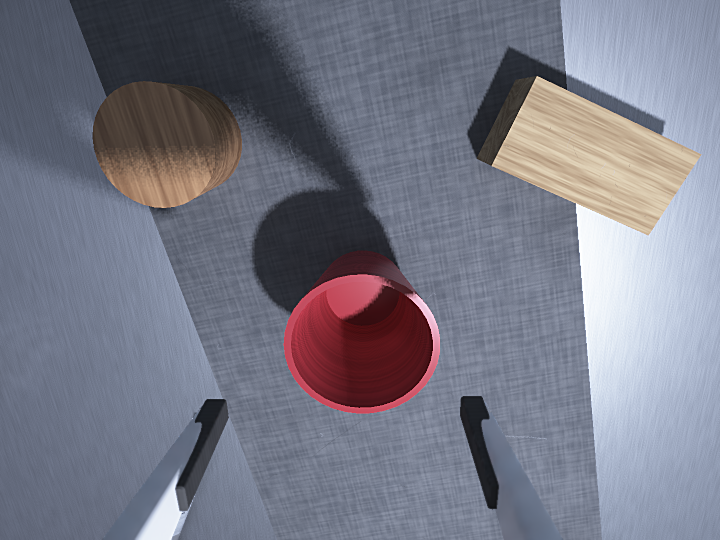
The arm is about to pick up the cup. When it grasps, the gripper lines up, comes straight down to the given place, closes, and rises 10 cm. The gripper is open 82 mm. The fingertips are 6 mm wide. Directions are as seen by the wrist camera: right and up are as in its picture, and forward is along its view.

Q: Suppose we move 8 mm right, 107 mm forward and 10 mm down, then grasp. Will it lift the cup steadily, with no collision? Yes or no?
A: No
